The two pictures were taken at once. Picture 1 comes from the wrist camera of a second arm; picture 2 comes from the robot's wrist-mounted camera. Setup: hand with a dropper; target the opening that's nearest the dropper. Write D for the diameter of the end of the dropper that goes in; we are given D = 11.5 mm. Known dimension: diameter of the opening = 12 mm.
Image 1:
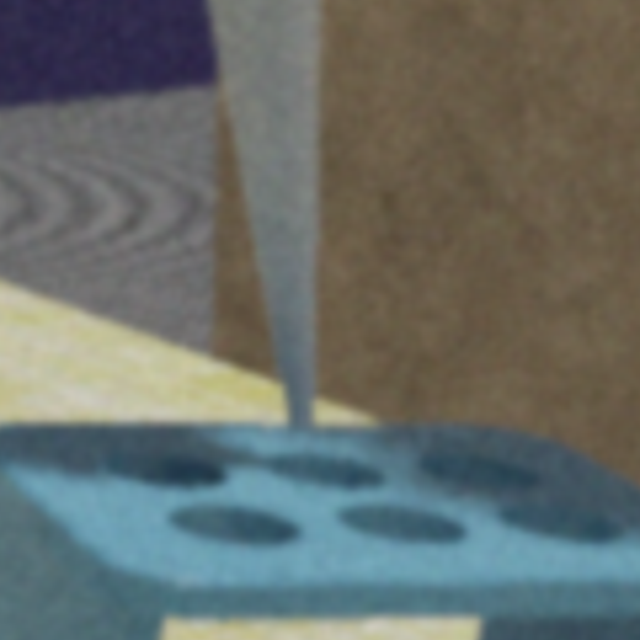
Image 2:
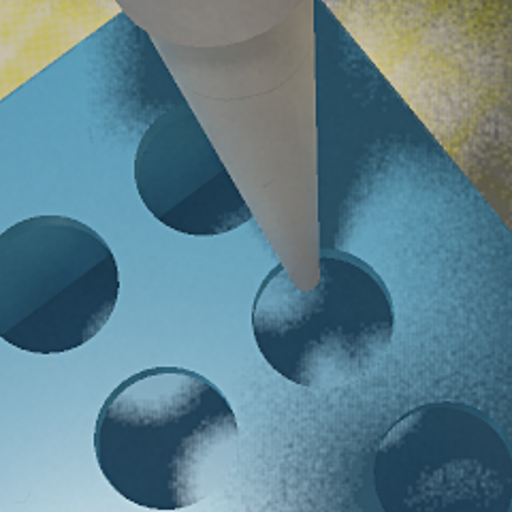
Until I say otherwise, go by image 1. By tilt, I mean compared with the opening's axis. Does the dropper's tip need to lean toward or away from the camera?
It needs to lean toward the camera.
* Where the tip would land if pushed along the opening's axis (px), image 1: (295, 469)
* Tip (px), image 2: (305, 278)
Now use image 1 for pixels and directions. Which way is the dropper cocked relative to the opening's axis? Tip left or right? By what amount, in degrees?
Right, 12 degrees
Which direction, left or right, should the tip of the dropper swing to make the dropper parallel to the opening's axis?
Left
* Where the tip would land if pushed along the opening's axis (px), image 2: (305, 288)
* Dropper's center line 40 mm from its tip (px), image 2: (236, 33)
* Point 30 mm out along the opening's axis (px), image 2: (325, 235)
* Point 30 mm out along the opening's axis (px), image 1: (366, 161)
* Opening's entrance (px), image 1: (324, 471)
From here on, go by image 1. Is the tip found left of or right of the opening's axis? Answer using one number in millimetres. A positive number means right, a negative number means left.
-3
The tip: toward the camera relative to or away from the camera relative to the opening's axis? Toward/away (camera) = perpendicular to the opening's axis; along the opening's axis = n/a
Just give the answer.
Toward
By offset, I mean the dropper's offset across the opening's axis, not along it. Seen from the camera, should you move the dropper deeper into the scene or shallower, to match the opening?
Deeper
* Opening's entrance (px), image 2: (323, 317)
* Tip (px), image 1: (301, 427)
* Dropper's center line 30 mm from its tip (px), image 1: (274, 116)
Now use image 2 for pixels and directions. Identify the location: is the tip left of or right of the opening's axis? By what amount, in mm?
Left, 1 mm
